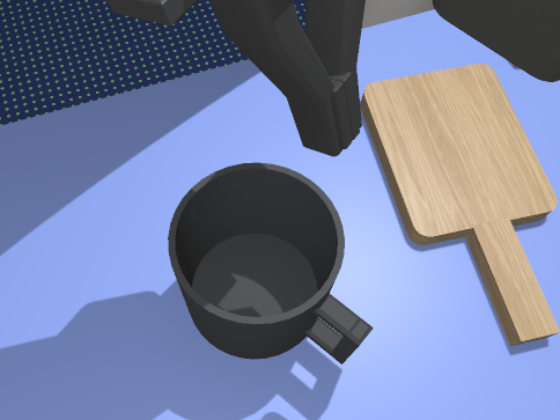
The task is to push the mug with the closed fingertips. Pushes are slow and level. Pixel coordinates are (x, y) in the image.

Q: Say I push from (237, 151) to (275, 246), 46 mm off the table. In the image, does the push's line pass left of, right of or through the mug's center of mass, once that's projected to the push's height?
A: Right of it

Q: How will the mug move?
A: It slides, and turns clockwise by about 10° (seen from above).
